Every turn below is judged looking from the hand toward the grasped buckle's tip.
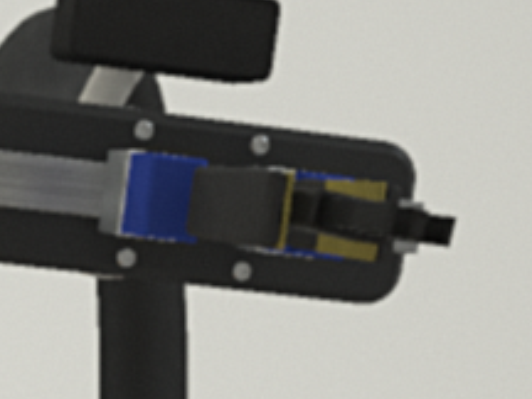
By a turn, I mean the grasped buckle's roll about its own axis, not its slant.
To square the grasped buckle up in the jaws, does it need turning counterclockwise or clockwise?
clockwise
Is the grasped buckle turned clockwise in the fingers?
no
